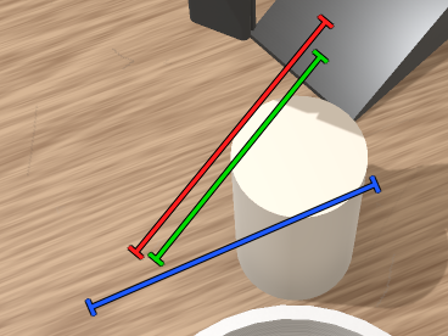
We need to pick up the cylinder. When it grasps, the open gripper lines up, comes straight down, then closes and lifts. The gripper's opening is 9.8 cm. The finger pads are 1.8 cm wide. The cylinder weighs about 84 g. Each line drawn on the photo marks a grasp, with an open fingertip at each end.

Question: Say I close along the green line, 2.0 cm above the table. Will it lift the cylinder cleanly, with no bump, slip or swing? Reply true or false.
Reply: false
